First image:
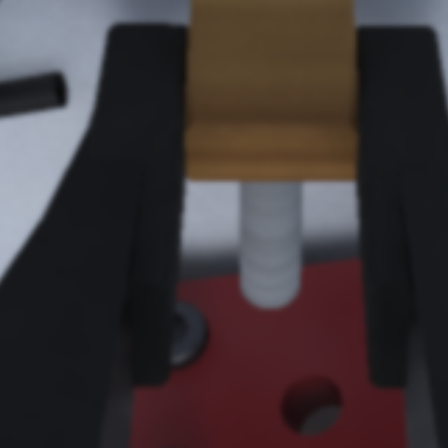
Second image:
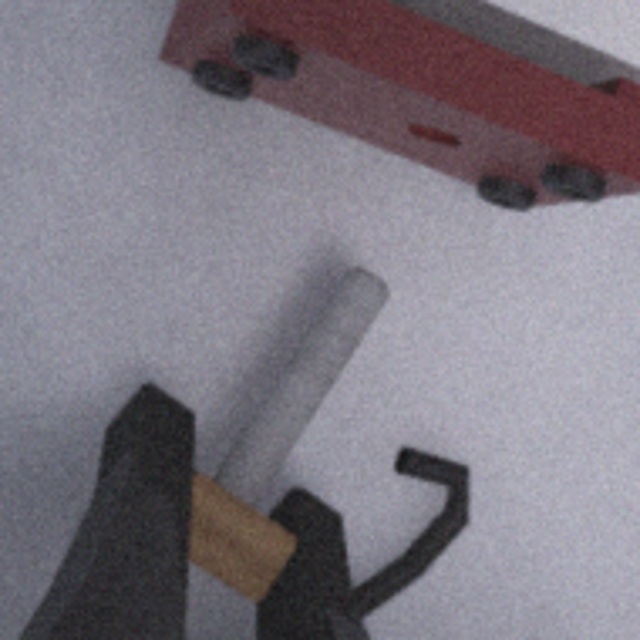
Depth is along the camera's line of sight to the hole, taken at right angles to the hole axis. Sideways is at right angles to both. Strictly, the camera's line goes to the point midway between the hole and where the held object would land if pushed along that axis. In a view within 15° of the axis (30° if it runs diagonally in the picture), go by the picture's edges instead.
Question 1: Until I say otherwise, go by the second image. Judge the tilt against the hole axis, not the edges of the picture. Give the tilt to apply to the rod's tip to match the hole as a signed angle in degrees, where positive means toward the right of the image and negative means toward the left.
-15°
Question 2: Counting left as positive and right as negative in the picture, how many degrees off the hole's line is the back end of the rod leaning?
15°
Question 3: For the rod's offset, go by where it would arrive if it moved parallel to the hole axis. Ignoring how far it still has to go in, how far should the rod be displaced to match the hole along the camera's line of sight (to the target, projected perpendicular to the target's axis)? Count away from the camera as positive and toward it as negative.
-3.4 mm
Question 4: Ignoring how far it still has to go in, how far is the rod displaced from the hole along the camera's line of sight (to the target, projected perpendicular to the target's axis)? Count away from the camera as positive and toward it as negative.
+3.4 mm
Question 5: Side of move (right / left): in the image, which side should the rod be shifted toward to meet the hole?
Right
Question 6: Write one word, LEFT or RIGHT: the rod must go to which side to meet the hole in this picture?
RIGHT
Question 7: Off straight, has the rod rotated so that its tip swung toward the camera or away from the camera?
Away from the camera
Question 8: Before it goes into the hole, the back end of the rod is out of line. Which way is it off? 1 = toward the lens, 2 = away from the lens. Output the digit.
1
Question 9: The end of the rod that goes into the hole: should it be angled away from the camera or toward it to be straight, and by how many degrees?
Toward the camera, 6°
